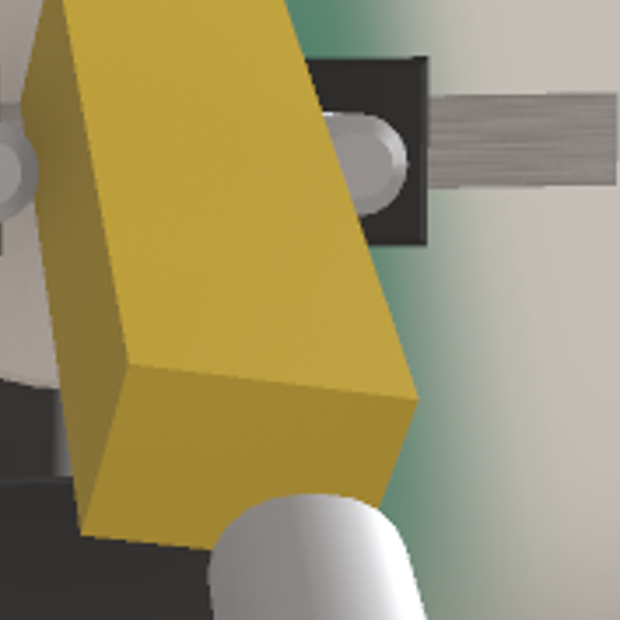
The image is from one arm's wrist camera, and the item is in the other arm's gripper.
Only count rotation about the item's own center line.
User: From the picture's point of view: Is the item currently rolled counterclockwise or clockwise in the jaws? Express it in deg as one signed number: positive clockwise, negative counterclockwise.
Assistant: 10

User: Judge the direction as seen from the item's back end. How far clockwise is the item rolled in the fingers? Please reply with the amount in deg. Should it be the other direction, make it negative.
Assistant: -10

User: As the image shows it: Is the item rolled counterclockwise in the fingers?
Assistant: No

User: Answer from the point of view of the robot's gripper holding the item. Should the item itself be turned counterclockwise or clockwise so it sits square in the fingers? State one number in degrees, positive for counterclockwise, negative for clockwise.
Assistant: -10
